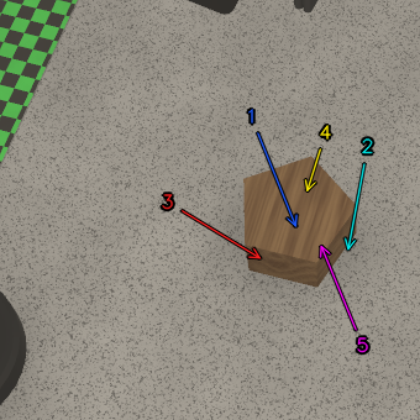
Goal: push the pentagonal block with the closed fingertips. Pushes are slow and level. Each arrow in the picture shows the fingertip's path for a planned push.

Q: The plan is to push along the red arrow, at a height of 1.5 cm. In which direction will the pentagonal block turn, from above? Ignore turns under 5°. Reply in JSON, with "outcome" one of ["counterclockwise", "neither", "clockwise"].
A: {"outcome": "counterclockwise"}
